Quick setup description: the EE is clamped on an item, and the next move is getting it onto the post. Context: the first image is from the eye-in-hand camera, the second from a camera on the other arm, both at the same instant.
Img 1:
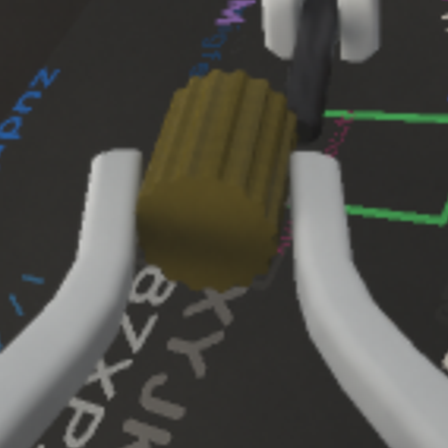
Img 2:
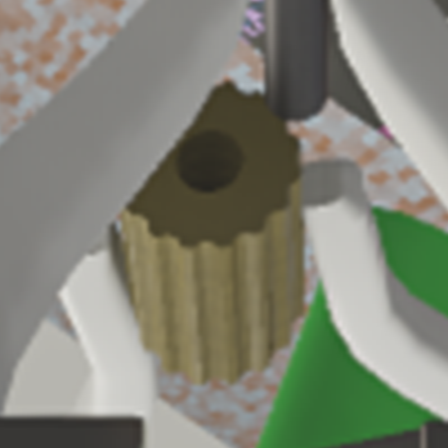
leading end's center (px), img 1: (232, 124)
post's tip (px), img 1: (298, 131)
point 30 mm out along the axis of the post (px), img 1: (265, 310)
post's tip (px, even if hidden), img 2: (296, 101)
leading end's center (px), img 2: (209, 160)
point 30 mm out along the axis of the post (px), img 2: (299, 296)
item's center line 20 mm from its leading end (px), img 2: (218, 296)
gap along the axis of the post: 0.35 cm
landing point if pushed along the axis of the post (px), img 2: (207, 135)
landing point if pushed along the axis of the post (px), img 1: (237, 107)

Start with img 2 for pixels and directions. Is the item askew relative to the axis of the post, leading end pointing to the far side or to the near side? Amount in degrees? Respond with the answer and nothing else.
far side, 1°

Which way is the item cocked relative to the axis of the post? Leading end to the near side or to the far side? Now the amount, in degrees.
far side, 1°

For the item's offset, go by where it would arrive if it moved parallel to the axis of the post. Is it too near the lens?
Yes

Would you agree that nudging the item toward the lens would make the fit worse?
Yes

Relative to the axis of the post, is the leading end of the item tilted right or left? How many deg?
0°
